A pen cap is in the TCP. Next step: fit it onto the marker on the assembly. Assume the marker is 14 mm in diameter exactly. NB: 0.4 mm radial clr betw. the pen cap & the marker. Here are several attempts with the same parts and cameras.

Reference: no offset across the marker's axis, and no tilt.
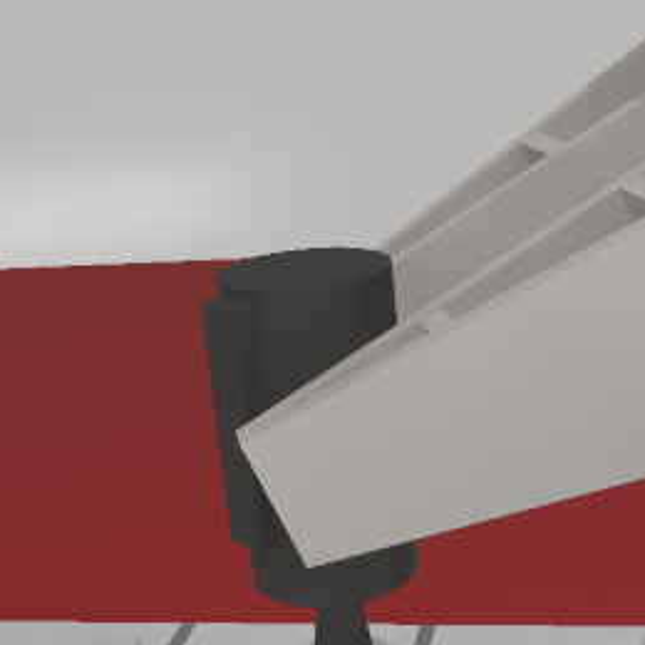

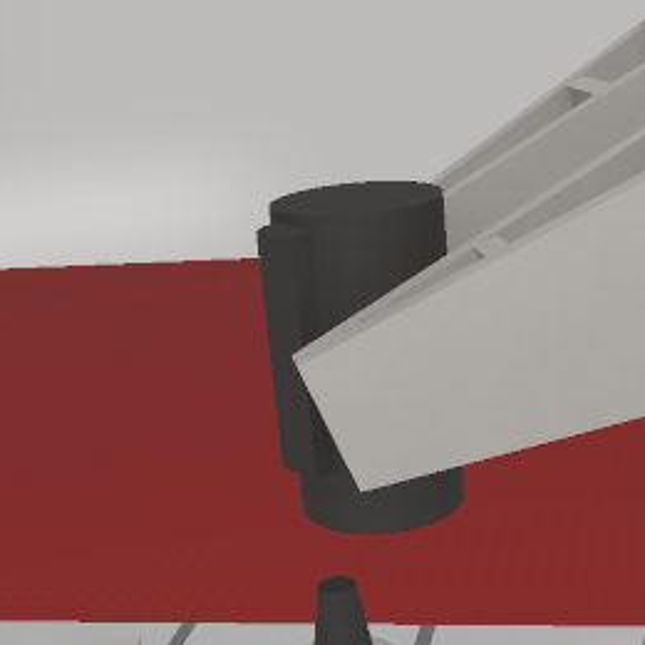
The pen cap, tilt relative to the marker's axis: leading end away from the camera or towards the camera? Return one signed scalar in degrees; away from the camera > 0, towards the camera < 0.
0.0
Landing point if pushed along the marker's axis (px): (389, 565)

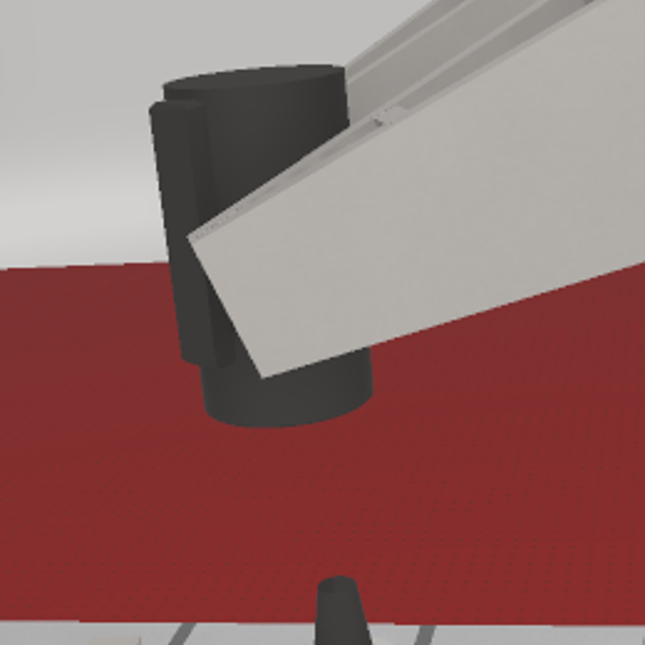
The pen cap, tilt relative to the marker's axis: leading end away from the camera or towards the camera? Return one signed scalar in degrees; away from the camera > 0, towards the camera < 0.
0.0
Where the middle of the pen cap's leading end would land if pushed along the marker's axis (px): (309, 579)
